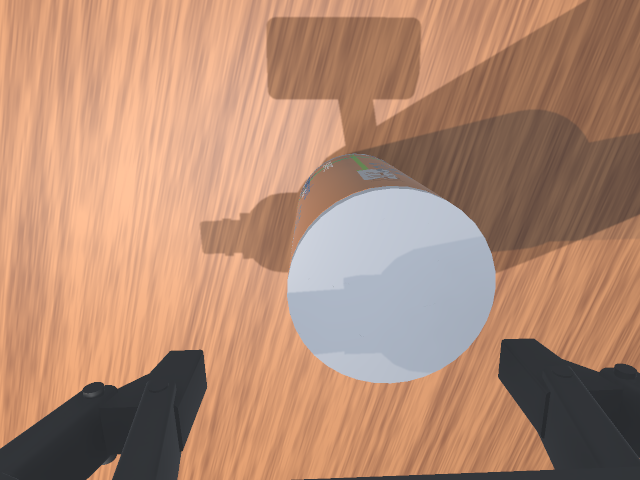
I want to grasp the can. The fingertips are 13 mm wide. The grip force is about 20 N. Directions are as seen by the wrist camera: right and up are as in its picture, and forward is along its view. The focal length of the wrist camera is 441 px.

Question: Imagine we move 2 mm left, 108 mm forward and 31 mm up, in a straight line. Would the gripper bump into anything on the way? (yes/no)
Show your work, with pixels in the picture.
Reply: Path of the gripper's tip: (353, 364) to (333, 249)
Height above the table: 139 mm to 26 mm
After 18 mm, a finger hits the can at (481, 313).
Answer: yes

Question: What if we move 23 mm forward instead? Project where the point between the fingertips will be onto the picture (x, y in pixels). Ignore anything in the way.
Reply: (348, 345)

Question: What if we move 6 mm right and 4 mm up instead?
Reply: (375, 352)
